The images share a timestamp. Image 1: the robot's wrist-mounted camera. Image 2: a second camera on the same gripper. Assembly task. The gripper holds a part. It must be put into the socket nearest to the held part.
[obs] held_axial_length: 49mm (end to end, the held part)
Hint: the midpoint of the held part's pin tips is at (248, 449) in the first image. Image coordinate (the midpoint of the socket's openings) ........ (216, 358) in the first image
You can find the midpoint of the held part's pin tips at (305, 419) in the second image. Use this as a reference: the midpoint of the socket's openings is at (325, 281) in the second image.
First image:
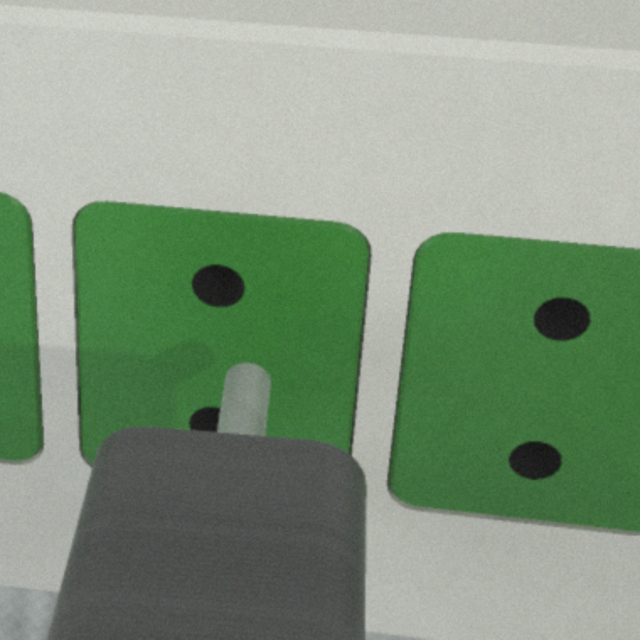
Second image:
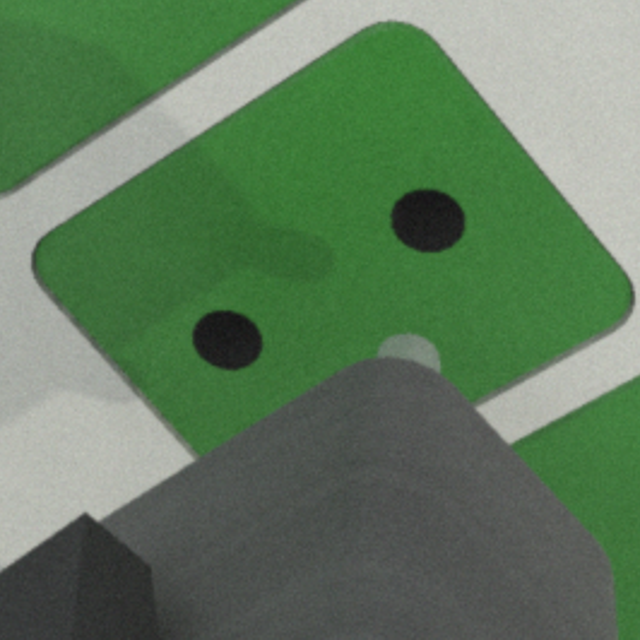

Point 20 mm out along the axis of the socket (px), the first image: (191, 506)
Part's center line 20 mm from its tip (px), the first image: (227, 619)
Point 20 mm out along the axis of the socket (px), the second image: (297, 466)
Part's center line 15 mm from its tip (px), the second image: (281, 574)
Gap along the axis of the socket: 8.0 mm
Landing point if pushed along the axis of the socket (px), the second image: (316, 349)
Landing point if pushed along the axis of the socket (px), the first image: (255, 393)
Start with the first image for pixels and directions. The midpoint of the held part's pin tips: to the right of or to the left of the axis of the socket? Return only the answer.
Right
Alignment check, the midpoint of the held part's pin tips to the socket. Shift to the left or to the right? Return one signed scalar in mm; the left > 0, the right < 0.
+4.7
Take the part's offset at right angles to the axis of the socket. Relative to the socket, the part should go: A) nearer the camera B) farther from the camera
A
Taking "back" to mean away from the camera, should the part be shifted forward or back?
forward
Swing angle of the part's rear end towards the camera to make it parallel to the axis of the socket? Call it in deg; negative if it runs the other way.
0
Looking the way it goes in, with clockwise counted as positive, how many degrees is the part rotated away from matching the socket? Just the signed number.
-2
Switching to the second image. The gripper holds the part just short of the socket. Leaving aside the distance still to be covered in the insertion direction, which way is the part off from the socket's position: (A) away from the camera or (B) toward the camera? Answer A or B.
A
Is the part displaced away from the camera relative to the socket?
Yes
